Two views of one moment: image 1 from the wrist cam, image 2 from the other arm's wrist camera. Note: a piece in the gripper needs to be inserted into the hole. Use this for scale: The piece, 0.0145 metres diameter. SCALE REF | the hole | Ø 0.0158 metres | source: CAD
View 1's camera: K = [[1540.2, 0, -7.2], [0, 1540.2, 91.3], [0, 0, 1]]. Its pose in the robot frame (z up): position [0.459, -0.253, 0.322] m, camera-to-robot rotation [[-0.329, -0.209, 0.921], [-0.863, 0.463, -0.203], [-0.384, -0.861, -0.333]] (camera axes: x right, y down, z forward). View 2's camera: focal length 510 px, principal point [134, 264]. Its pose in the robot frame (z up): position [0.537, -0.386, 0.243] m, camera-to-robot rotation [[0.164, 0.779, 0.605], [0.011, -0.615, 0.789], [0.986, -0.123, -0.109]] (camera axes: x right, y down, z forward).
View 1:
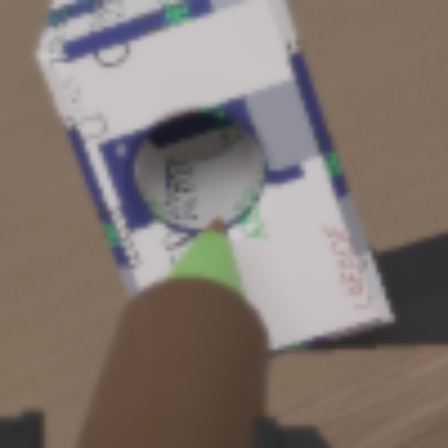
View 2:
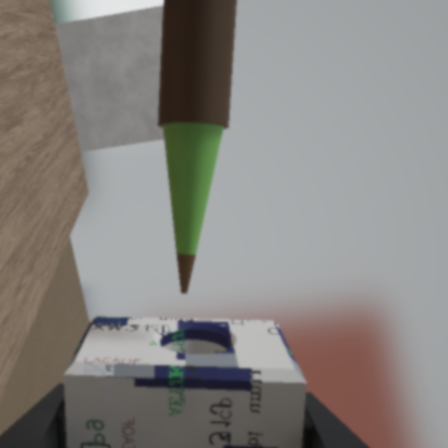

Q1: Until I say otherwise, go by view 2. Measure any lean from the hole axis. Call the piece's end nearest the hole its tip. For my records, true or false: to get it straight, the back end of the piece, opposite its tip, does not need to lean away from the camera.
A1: True
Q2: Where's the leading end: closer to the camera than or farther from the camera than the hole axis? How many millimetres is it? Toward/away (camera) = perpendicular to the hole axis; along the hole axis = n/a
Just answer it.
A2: Closer, 1.0 mm
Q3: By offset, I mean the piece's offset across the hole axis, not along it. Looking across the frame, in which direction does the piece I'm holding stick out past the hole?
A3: To the left.
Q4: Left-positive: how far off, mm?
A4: 2.5 mm
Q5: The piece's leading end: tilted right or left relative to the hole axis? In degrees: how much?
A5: Left, 2°
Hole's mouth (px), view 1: [200, 177]
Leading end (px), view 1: [218, 223]
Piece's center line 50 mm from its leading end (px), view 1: [175, 424]
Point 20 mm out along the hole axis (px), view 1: [205, 235]
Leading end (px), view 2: [184, 293]
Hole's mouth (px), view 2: [195, 337]
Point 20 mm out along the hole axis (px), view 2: [196, 248]
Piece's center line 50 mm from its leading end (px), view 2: [197, 46]
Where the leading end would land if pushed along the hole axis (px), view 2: [183, 338]
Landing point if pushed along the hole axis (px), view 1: [214, 194]
